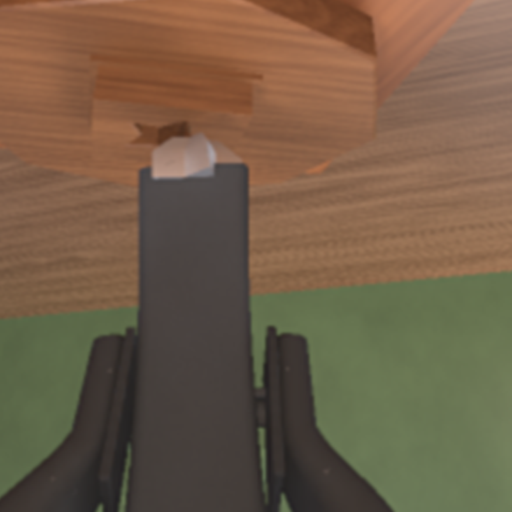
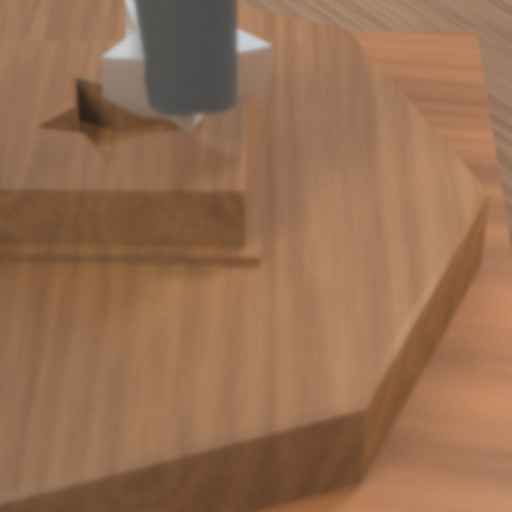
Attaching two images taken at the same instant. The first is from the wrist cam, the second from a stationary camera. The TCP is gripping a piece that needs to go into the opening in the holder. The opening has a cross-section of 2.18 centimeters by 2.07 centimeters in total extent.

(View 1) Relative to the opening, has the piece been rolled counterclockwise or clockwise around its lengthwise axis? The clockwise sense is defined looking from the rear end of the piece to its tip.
Counterclockwise
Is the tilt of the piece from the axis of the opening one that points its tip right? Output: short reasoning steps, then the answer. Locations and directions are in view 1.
Tip at (194, 142)
50 mm back along its center line: (195, 380)
If it were straight, that would be at (178, 381)
The difference has a component of 16.4 px right
At about 5.2 px/mm, that's 16.4 / 5.2 = 3.2 mm
Its rear end leans asin(3.2 / 50) = 4° that way, so its tip points left
Answer: No
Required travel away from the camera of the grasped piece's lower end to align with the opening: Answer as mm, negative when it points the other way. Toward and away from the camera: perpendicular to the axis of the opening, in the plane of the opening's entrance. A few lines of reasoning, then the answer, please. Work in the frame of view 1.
View 1: tip at (194, 142), opening at (166, 138)
View 2: tip at (183, 105), opening at (116, 110)
Let g be the gap along the axis, d the offset away from view 1's camera, and s the offset to the right in view 1
s ≈ 6.8 mm
In view 1 it looks 0.6 mm out along the axis: 0.91 g + 0.4 d - 0.01 s = 0.6
In view 2 it looks 8.6 mm across the axis (right is positive): -1.0 d - 0.03 s = 8.6
Solving: g = 4.6 mm, d = -8.8 mm
Answer: 8.8
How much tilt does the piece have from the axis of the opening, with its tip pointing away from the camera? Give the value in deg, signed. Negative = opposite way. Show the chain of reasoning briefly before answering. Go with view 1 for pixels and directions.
If it were straight, the piece would be seen about 66° from end-on
It's seen about 65° from end-on
Its rear end leans 66 - 65 = 1° towards the camera, so its tip points away from the camera
Answer: 1
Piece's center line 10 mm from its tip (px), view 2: (183, 41)
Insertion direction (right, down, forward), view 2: [0.06, 0.78, 0.62]
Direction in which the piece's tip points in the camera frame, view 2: [0.03, 0.74, 0.67]
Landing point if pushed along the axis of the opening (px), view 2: (184, 135)
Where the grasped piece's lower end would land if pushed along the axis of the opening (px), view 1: (195, 125)
